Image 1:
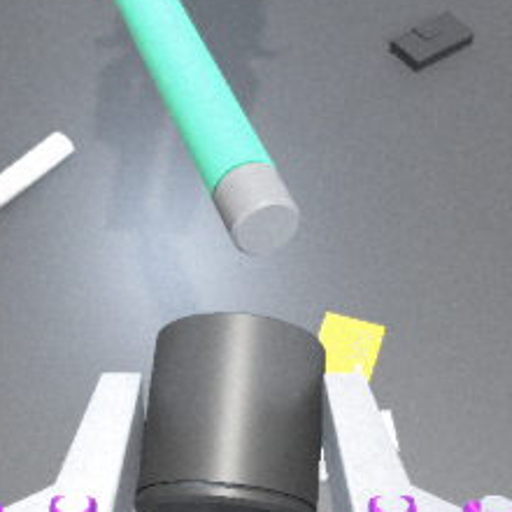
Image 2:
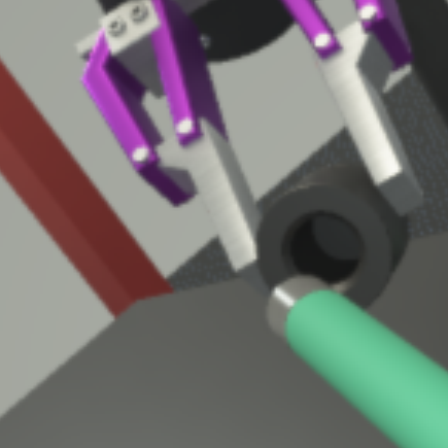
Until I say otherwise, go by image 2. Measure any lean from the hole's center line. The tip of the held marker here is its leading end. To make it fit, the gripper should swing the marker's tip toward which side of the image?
Right
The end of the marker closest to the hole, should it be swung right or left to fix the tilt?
It should be swung right.
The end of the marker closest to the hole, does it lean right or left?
It leans left.
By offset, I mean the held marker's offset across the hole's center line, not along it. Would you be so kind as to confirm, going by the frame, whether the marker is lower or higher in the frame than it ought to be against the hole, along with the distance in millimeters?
Lower, 6.6 mm
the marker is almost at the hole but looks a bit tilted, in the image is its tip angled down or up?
its tip is angled up.
